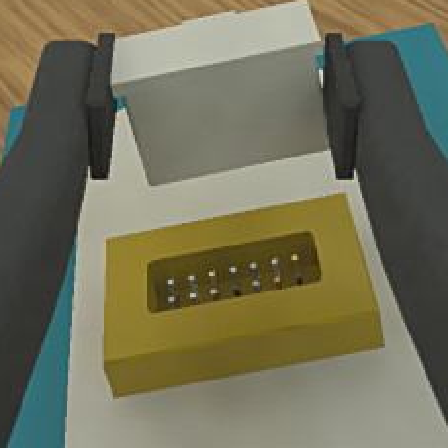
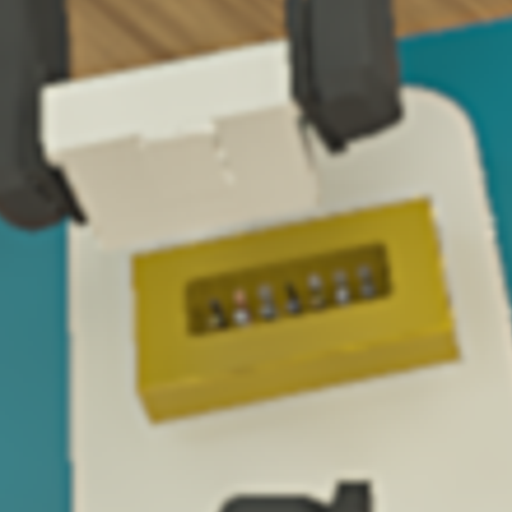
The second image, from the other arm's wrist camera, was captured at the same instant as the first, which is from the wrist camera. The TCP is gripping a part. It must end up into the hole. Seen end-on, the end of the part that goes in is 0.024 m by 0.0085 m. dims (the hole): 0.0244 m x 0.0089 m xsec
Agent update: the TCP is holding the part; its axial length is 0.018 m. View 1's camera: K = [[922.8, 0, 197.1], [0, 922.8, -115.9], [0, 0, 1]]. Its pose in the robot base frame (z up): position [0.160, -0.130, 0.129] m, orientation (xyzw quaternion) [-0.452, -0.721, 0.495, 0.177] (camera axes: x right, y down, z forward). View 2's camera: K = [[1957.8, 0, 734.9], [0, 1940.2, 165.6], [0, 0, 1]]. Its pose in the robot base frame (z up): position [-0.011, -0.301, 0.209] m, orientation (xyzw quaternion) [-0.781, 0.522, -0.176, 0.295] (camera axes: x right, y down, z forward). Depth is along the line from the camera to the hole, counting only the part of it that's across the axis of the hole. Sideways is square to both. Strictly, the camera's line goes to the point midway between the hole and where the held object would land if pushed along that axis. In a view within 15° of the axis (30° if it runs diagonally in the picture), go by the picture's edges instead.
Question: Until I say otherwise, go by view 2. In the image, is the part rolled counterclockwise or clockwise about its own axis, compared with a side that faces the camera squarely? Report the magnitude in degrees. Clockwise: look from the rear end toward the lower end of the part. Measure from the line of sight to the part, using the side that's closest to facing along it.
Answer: 11 degrees clockwise
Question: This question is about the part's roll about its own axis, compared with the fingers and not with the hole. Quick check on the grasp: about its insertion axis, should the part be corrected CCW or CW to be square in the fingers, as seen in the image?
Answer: CW
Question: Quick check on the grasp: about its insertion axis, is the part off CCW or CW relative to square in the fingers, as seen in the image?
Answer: CCW
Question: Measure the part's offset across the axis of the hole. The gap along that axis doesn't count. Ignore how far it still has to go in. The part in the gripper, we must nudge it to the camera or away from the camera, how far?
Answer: Away from the camera, 1.0 mm.
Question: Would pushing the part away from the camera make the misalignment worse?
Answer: No
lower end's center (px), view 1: (236, 146)
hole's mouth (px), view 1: (231, 271)
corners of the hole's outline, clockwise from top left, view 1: (146, 261), (312, 229), (323, 280), (147, 314)
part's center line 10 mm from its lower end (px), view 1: (222, 87)
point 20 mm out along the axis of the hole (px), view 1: (204, 165)
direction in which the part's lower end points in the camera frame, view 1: [0.19, 0.87, 0.45]
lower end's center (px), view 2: (210, 201)
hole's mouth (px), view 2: (288, 288)
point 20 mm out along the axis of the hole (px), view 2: (250, 182)
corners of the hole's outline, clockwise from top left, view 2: (182, 280), (385, 239), (394, 296), (186, 339)
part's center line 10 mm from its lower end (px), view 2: (188, 142)
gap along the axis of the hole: 20.3 mm
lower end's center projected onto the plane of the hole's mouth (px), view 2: (251, 308)
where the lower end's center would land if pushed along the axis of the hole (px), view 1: (261, 254)
